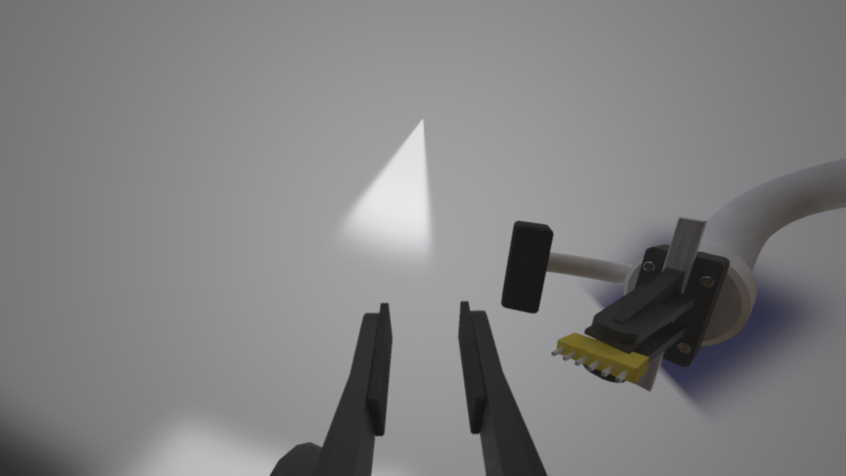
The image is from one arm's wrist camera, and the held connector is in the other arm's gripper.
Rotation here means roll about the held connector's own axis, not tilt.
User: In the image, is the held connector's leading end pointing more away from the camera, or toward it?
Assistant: Toward

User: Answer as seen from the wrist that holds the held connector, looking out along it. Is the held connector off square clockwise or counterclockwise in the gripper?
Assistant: Clockwise
